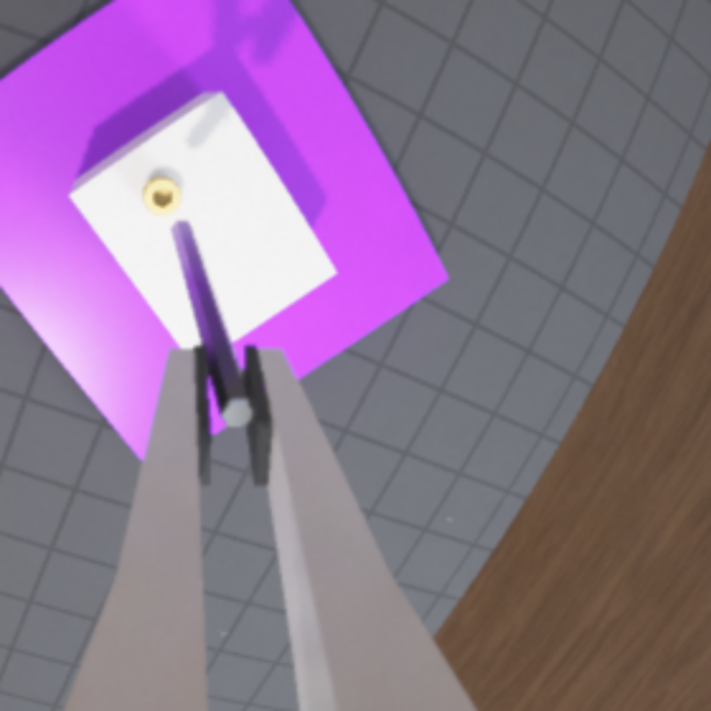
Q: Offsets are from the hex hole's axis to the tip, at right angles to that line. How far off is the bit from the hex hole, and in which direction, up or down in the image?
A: 3 mm down
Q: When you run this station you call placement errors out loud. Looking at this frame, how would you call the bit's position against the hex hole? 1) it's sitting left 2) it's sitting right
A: 2
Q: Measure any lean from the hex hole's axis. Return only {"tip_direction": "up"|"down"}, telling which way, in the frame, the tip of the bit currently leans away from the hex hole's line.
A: {"tip_direction": "up"}
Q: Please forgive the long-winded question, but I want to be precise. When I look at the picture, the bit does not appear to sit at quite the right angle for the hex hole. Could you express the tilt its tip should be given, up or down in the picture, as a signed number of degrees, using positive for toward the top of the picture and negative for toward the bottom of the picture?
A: -11.9°
